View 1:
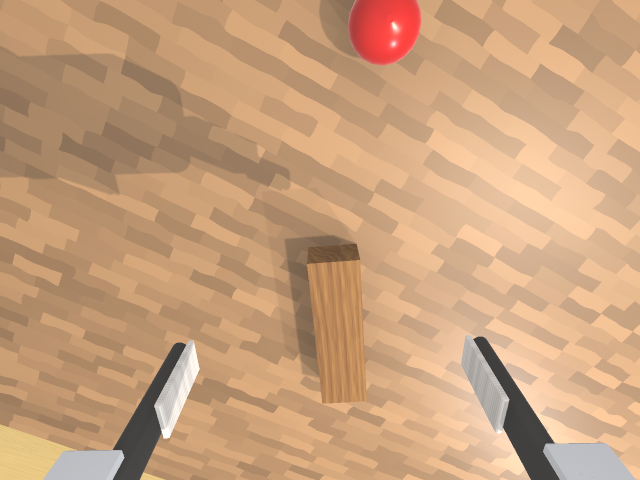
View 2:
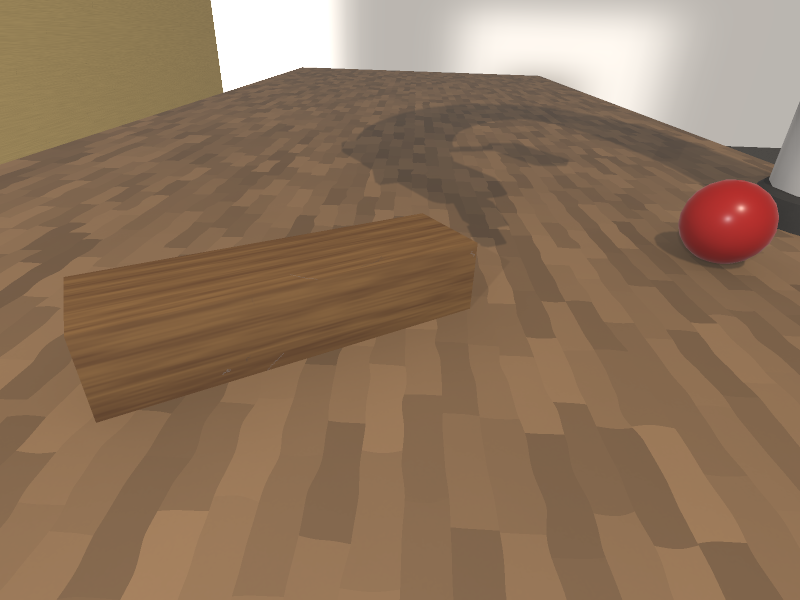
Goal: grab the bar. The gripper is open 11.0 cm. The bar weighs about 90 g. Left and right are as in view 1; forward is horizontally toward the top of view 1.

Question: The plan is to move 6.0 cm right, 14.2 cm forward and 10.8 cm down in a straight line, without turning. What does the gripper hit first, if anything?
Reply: Nothing
